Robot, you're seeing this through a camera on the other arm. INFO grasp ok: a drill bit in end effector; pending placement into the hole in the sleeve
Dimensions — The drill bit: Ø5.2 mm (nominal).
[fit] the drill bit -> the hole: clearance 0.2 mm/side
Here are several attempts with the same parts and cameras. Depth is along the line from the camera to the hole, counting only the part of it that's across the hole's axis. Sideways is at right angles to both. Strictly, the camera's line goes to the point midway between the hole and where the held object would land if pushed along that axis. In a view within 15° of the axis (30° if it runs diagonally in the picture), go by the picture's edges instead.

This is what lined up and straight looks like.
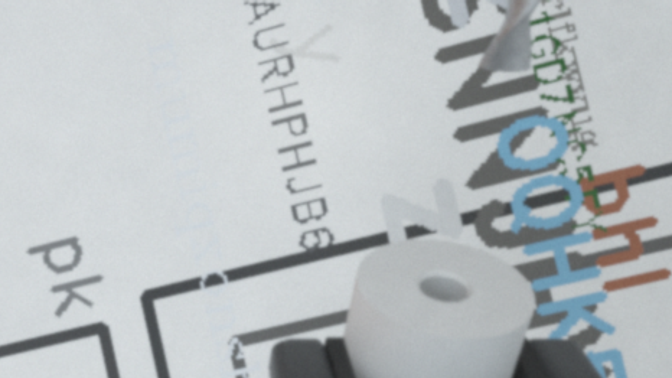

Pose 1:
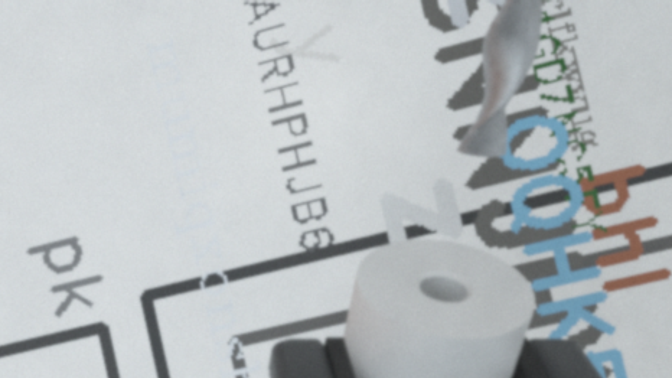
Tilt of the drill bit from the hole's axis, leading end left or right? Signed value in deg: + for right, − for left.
0

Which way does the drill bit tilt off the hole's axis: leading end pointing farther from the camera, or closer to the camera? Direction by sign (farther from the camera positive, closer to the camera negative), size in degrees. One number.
0

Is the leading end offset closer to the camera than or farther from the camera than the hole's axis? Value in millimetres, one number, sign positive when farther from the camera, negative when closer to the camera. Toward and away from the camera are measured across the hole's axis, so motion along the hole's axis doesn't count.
0.1

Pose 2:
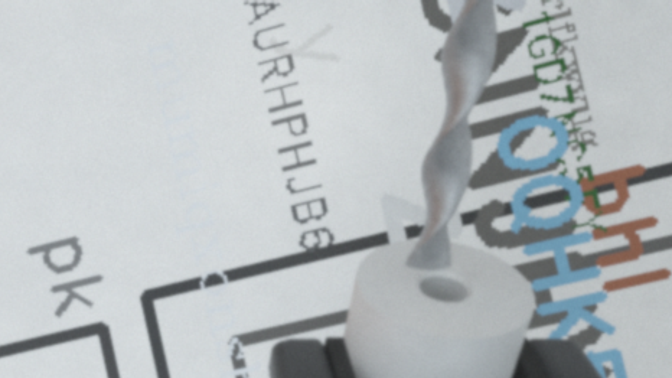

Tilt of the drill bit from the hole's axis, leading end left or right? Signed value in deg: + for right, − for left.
3

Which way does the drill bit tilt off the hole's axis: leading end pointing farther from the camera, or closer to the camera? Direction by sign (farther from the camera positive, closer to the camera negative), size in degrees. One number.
0
